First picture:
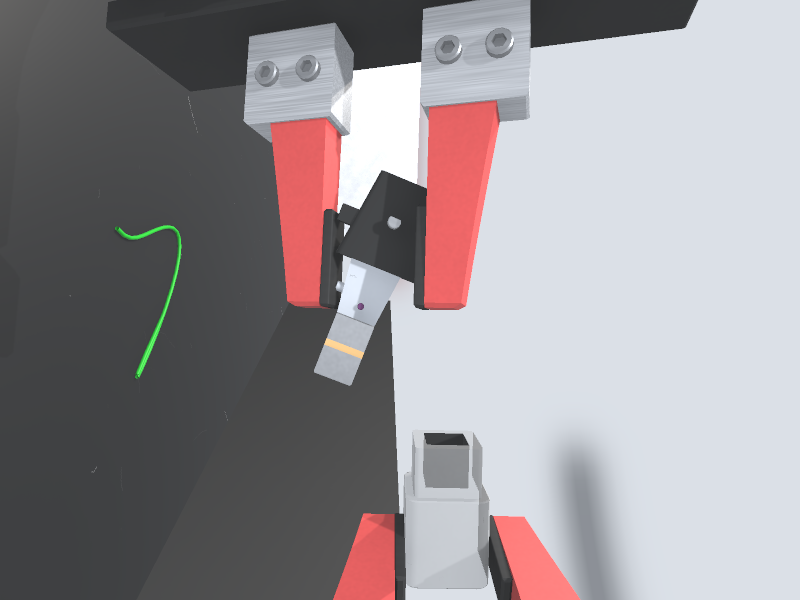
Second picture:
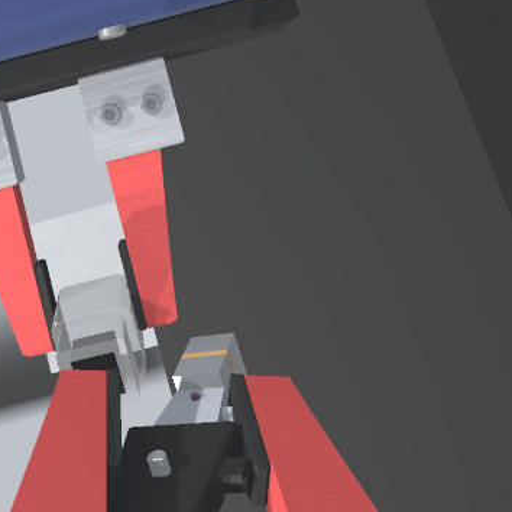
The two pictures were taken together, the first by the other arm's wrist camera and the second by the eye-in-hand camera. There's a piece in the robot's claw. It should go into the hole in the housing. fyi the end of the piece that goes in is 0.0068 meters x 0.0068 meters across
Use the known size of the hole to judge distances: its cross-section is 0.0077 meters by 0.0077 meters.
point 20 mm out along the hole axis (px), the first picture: (448, 332)
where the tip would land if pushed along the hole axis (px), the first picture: (331, 446)
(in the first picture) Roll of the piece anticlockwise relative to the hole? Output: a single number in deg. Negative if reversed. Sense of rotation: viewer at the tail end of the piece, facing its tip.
3.3
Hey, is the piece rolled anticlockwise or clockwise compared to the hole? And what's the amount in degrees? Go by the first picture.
anticlockwise, 3.3 deg
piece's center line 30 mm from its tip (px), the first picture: (396, 216)
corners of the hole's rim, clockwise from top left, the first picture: (423, 432), (463, 433), (469, 445), (426, 444)
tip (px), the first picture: (333, 375)
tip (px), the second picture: (219, 354)
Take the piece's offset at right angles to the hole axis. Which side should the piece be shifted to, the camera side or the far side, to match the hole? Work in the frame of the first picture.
The far side, 6.0 mm.
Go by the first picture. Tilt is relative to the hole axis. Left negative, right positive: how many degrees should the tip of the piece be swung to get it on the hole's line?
20.4°
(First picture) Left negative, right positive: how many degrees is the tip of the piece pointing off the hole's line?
-20.4°
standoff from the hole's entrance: 12.5 mm
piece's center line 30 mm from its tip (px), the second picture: (163, 499)
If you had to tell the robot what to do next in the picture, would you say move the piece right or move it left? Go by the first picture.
I'd say move it right.
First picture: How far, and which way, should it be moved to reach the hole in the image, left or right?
20.7 mm right
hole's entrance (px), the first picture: (445, 438)
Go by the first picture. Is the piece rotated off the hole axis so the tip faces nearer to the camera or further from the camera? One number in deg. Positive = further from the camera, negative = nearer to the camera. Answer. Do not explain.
1.1
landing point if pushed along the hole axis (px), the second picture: (208, 317)
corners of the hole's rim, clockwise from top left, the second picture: (70, 362), (114, 351), (125, 393), (81, 403)
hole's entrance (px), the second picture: (97, 377)
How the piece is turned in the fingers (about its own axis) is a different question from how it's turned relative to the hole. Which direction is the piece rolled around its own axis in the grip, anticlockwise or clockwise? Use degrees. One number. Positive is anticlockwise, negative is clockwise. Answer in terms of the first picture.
20.8
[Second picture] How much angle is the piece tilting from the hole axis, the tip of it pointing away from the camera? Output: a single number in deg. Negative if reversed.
-1.9
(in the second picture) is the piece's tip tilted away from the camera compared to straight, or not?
no
